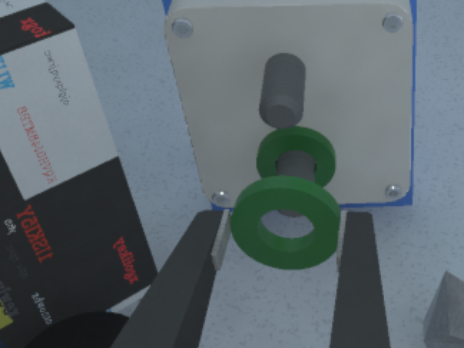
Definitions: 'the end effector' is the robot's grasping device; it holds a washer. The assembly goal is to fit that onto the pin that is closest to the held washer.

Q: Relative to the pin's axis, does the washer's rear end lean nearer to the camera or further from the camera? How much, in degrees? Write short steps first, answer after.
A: If it were straight, the washer would be seen about 45° from end-on
It's seen about 42° from end-on
Its rear end leans 45 - 42 = 3° nearer to the camera, so its leading end points further from the camera
So: 3° nearer
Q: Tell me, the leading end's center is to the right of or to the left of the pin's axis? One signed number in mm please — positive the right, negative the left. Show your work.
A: Leading end at (288, 217), pin at (280, 116)
Gap along the axis ≈ 35.5 mm
Pushed straight on, it lands at (296, 119)
Its miss has a component of 16.3 px to the right
Scale that way ≈ 3.99 px/mm
Offset = 16.3 / 3.99 = 4.1 mm
So: 4.1
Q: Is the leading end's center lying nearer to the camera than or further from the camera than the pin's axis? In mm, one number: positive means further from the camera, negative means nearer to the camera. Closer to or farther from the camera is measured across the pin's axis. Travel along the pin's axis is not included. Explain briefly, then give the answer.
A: Leading end at (288, 217), pin at (280, 116)
Gap along the axis ≈ 35.5 mm
Pushed straight on, it lands at (296, 119)
Its miss has a component of 1.6 px further from the camera
Scale that way ≈ 3.16 px/mm
Offset = 1.6 / 3.16 = 0.5 mm
So: 0.5
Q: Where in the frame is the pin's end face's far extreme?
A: (279, 127)
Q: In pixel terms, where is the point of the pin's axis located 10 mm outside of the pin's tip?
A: (277, 141)
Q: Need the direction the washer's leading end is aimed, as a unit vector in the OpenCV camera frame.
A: [0.01, -0.64, 0.77]
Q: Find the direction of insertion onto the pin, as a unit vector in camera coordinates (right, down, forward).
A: [-0.05, -0.68, 0.73]
